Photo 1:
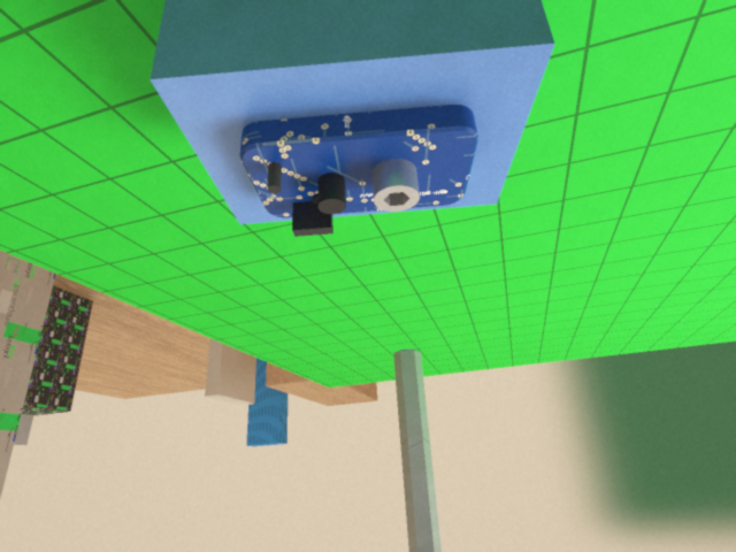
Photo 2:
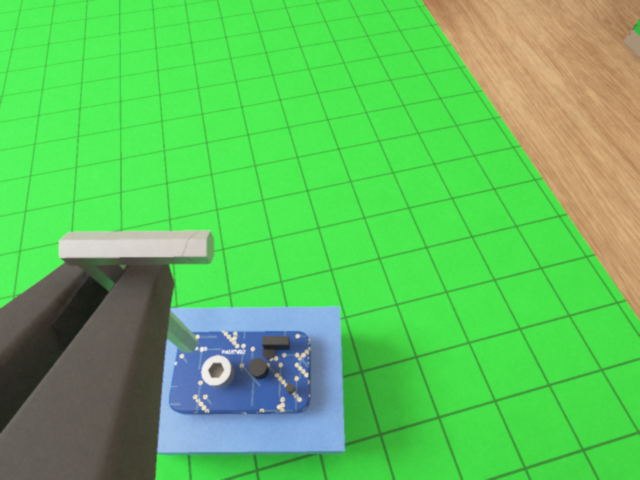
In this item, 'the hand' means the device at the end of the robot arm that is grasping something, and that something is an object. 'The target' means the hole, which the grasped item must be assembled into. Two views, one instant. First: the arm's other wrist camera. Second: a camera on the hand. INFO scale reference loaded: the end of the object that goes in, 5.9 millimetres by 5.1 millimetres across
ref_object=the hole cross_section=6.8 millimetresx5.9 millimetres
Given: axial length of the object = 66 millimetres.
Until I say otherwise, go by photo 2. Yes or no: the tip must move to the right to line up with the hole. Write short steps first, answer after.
Tip at (189, 344), hole at (216, 370)
Gap along the axis ≈ 39.1 mm
Pushed straight in, it lands at (218, 370)
Its miss has a component of 2.4 px to the right
Scale that way ≈ 2.5 px/mm
Offset = 2.4 / 2.5 = 1.0 mm
Answer: no

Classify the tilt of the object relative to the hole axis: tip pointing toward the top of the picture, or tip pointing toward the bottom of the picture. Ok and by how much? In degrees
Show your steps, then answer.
Tip at (189, 344)
50 mm back along its center line: (118, 278)
If it were straight, that would be at (118, 278)
The difference has a component of 0.0 px toward the top of the picture
At about 4.66 px/mm, that's 0.0 / 4.66 = 0.0 mm
Its tail end leans asin(0.0 / 50) = 0° that way
Answer: 0 degrees

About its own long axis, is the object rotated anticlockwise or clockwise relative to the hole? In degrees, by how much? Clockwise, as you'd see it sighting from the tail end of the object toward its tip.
0 degrees
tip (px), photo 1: (406, 351)
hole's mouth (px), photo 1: (396, 199)
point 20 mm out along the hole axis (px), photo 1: (403, 271)
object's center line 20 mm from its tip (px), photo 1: (416, 450)
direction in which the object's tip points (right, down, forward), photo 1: [-0.06, -0.91, 0.41]
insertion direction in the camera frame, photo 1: [-0.06, -0.91, 0.41]
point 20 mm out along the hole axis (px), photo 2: (203, 358)
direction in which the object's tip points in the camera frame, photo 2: [0.01, 0.50, 0.87]
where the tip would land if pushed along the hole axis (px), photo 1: (392, 199)

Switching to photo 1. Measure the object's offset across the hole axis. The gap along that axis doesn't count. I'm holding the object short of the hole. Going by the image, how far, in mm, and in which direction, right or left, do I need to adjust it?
0.9 mm, right

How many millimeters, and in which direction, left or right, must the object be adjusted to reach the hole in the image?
0.9 mm, right
